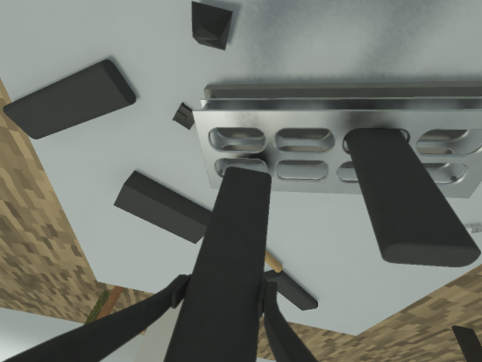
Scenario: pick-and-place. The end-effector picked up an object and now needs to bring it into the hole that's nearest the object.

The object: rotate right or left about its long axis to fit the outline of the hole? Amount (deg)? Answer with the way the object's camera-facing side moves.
left, 12 degrees

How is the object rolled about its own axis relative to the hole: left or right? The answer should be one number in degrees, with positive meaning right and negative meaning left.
+12

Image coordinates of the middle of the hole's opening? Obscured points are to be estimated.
x=240, y=169

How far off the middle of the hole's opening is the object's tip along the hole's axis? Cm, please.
0.96 cm

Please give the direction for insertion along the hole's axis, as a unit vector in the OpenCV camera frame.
[0.11, -0.66, 0.75]

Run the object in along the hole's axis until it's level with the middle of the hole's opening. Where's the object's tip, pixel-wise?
x=249, y=169

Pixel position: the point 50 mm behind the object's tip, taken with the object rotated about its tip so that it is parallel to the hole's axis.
x=238, y=220

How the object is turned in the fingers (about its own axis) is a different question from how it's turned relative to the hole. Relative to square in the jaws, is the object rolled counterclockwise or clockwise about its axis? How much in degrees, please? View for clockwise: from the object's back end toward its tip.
clockwise, 12 degrees

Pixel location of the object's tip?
x=248, y=176
